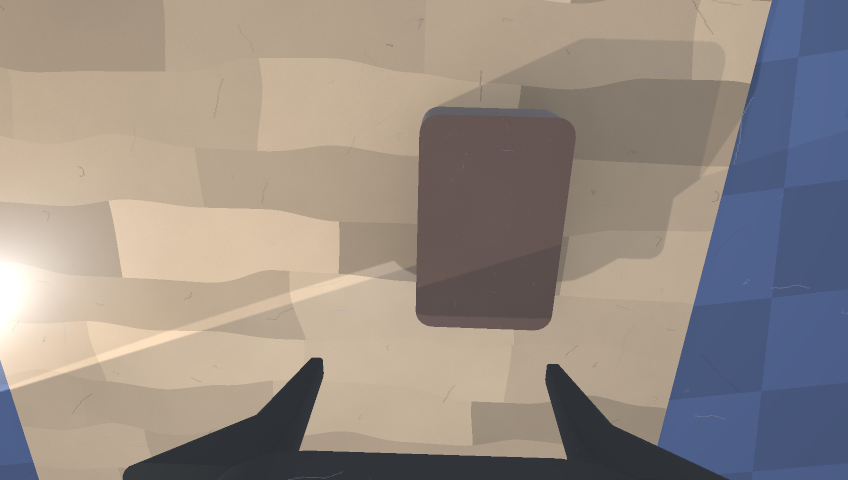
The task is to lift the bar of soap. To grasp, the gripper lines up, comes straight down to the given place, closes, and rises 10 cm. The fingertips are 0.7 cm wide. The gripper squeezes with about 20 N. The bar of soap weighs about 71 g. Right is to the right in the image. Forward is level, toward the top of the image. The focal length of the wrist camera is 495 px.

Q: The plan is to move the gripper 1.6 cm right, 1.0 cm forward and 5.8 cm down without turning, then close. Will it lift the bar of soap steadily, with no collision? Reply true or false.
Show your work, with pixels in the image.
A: Open fingertips: [395, 253] and [559, 256]
Their height above the table: 1.1 cm
Way in: clear.
The fingers overlap it by 1.2 cm from their tips.
Width at the pads: 5.0 cm
Once gripped, the pads press on it head-on.
Weight: about 71 g
Center of mass: [487, 220], 1.4 cm horizontally from the middle of where it's gripped
The pads can hold that.
Answer: true

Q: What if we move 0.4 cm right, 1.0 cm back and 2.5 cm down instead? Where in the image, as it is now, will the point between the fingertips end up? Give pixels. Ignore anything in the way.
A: [446, 350]

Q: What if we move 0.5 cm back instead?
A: [432, 384]
